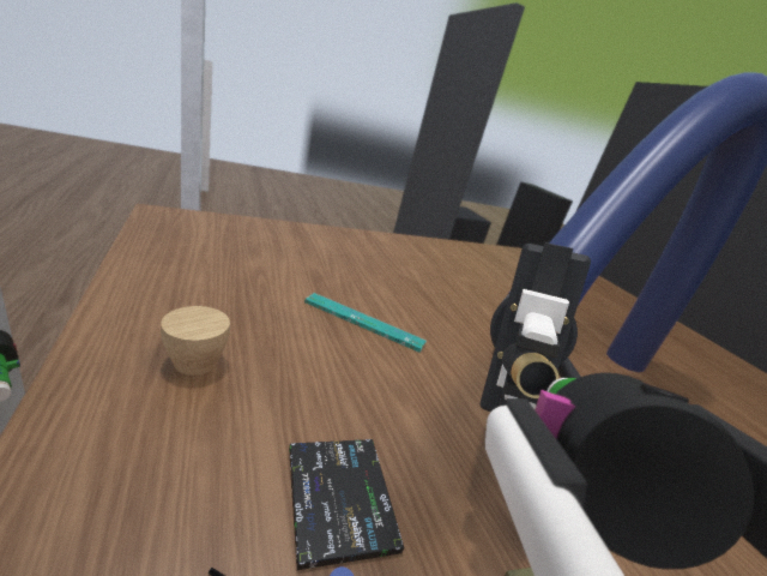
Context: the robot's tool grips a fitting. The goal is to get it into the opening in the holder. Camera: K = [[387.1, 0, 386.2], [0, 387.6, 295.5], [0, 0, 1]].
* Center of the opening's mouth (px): [537, 378]
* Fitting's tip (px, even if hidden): [566, 396]
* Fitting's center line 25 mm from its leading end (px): [585, 415]
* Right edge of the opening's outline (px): [555, 379]
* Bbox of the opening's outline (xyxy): [519, 361, 555, 395]
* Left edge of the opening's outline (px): [519, 378]
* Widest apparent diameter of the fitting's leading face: 39 px
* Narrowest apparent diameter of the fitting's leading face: 36 px
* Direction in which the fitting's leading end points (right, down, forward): [0.20, 0.01, 0.98]
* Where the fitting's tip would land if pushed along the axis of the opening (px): [547, 376]

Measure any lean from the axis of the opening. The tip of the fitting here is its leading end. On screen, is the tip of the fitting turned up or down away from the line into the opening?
down

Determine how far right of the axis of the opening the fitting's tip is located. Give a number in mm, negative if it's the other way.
4.2

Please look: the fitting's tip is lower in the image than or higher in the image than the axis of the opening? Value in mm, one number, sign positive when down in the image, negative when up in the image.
-1.2

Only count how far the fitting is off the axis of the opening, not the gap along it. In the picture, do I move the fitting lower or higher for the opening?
Move it lower in the picture.

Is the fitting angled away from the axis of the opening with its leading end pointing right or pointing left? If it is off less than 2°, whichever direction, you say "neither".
Right

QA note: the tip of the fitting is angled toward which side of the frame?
Right
